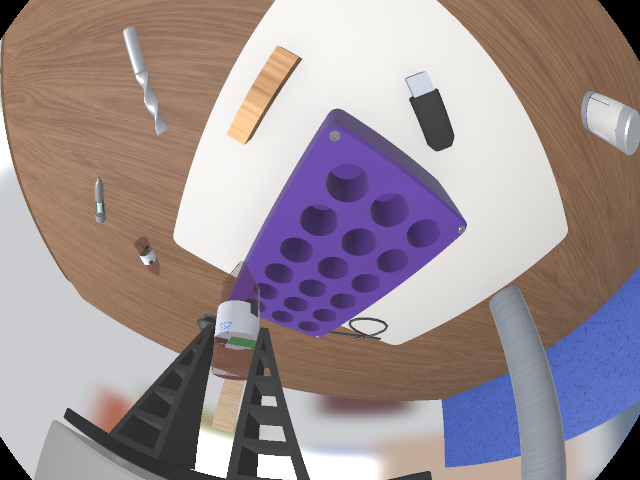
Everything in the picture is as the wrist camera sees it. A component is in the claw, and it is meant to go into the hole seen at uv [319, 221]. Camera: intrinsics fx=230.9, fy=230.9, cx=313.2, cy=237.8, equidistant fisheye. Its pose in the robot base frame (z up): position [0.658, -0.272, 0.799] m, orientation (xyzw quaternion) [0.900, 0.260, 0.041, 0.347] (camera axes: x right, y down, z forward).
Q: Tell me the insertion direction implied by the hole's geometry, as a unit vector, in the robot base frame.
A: [0.00, 0.00, -1.00]

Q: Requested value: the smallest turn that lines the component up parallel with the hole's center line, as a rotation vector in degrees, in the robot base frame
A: [6, -12, 0]

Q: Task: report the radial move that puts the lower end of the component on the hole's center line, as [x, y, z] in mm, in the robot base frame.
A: [27.6, 34.2, 0.0]

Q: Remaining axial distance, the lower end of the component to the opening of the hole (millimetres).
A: 23 mm

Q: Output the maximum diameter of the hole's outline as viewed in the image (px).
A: 39 px

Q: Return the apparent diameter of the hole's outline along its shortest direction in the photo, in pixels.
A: 31 px

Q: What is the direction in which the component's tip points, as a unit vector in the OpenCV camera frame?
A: [-0.13, -0.66, 0.74]

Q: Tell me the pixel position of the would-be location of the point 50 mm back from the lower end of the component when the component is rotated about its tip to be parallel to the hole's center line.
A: [211, 343]

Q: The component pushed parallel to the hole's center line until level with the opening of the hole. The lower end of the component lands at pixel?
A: [254, 237]

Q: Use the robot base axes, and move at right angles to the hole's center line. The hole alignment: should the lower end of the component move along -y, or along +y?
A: +y

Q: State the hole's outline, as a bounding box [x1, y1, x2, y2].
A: [299, 204, 338, 236]

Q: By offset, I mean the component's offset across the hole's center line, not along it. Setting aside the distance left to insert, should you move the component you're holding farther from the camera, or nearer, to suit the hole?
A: Nearer

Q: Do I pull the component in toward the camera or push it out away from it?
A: Pull it in toward the camera, 28 mm.

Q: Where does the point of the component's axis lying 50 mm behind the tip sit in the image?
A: [236, 346]

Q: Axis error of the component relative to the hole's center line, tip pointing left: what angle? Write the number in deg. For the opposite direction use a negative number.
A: +13

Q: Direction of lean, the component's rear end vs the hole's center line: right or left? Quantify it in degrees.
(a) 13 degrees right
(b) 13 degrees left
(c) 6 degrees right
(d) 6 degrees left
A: a

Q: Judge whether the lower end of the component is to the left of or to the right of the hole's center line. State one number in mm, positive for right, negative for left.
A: -34

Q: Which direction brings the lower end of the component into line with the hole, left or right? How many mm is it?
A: right, 34 mm

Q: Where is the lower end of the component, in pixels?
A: [243, 264]

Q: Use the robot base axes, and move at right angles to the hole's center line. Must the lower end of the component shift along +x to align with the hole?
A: yes
